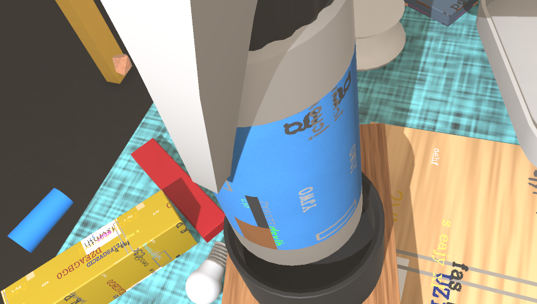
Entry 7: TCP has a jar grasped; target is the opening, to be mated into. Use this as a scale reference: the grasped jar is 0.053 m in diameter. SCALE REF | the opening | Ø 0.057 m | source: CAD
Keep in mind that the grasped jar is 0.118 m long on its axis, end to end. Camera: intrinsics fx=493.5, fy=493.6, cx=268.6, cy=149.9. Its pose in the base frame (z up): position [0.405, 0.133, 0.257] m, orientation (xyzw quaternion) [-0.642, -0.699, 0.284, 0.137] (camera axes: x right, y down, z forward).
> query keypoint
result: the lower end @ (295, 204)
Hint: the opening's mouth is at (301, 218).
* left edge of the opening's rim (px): (233, 235)
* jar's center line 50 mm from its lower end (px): (274, 128)
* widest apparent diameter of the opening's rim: 143 px
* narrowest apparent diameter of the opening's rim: 127 px
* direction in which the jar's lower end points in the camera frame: [0.17, 0.57, 0.80]
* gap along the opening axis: 3.2 mm
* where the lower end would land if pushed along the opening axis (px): (296, 208)
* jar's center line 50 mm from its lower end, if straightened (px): (274, 128)
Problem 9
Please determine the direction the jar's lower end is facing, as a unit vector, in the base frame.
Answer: [0.00, 0.00, -1.00]
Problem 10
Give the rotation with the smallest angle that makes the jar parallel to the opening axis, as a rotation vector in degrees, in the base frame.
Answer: [0, 0, 0]
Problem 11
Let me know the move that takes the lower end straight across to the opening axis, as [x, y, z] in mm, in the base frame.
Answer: [4.2, 2.6, 0.0]
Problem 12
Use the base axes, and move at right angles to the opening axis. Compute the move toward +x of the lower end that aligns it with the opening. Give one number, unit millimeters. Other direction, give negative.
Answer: 4.2
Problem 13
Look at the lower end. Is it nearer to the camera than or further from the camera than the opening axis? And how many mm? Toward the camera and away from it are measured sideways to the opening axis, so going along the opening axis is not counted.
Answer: further, 4.9 mm
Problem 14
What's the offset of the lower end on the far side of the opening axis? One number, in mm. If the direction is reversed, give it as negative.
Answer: 4.9
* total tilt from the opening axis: 0°
